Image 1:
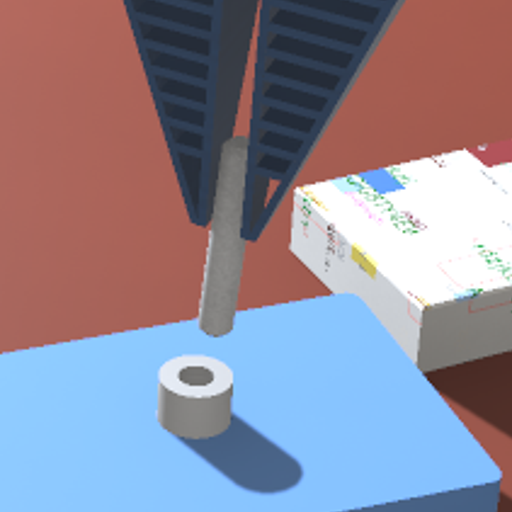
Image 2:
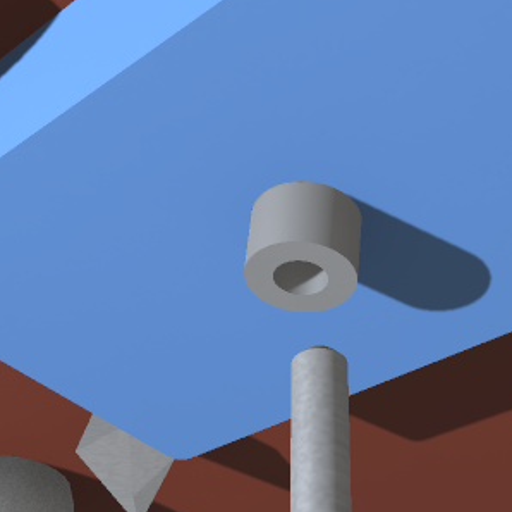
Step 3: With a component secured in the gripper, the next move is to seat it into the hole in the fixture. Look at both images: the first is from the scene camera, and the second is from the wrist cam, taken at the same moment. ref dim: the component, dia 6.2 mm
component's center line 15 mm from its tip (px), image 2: (320, 477)
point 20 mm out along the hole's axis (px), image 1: (201, 280)
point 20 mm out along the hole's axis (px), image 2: (285, 427)
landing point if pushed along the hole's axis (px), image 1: (211, 380)
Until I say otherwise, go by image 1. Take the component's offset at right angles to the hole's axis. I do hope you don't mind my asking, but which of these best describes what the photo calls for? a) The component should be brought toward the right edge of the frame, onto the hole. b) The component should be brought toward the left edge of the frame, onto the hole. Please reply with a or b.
b
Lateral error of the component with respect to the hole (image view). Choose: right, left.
Right
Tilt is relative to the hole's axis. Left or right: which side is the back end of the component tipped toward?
Right
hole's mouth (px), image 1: (196, 376)
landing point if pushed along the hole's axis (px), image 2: (325, 279)
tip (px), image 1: (214, 330)
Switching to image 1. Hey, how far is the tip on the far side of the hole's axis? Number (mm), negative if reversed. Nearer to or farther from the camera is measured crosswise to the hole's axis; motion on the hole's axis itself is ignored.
-1.0
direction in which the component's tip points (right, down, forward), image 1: [-0.03, 0.81, 0.58]
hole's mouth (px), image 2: (300, 278)
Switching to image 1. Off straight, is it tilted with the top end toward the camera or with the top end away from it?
Top toward
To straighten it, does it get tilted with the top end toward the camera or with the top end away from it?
Top away
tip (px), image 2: (319, 356)
